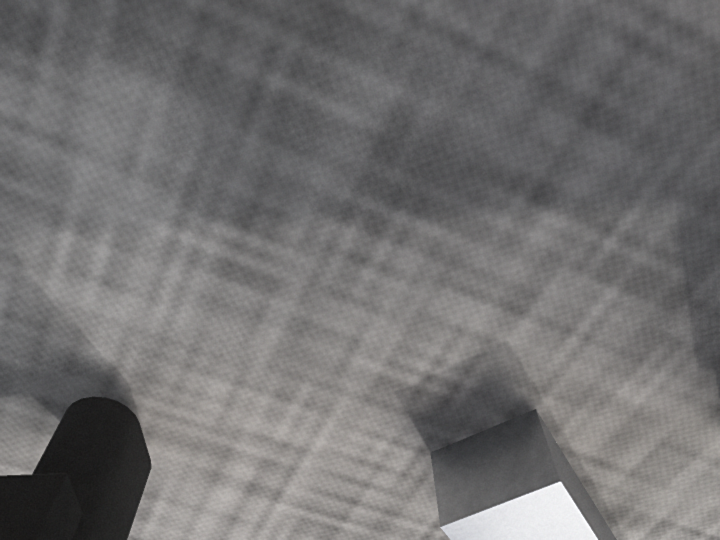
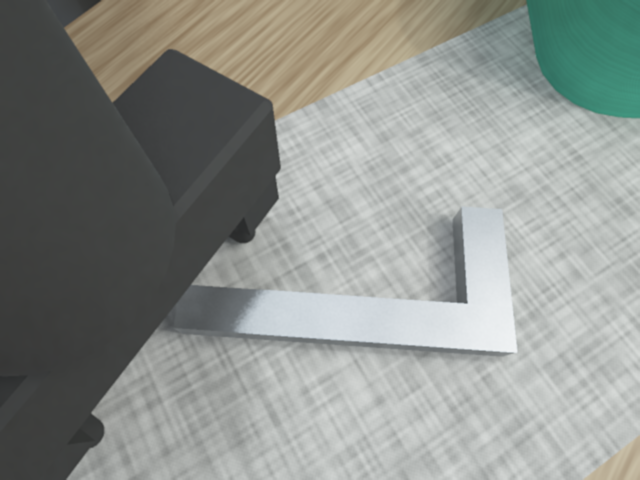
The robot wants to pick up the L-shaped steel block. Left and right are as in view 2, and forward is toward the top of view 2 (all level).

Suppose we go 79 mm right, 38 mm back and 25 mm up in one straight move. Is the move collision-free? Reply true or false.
true
